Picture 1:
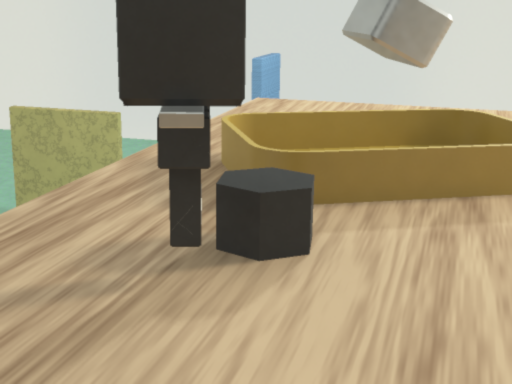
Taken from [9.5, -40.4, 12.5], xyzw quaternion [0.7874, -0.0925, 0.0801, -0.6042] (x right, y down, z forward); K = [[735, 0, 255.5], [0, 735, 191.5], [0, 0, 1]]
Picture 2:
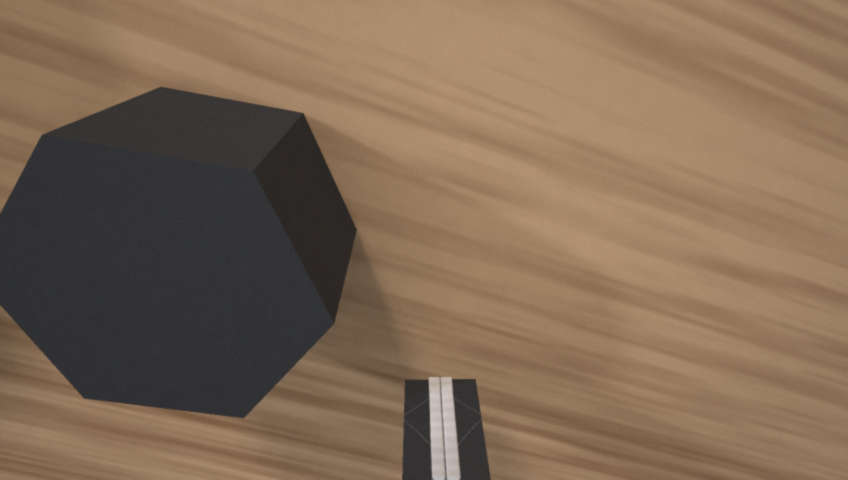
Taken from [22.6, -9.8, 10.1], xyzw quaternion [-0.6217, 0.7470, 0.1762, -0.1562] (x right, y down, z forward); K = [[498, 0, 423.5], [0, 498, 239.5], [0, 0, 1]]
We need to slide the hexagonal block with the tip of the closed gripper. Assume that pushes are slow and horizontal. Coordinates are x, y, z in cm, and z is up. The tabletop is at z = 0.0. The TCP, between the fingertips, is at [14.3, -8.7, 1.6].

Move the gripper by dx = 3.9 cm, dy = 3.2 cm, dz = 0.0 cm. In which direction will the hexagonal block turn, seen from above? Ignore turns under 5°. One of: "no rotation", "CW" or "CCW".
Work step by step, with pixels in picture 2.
The push goes from [439, 398] to [246, 275].
In picture 2, it goes mostly left.
The center of mass is at [200, 246].
The push's line passes through the center of mass.
Pushing left, through the center of mass, slides it with almost no turn.
Answer: no rotation

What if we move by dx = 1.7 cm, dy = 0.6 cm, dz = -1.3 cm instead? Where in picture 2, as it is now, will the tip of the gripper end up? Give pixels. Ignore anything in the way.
[401, 310]

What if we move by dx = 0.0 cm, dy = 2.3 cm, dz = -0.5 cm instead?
[344, 396]
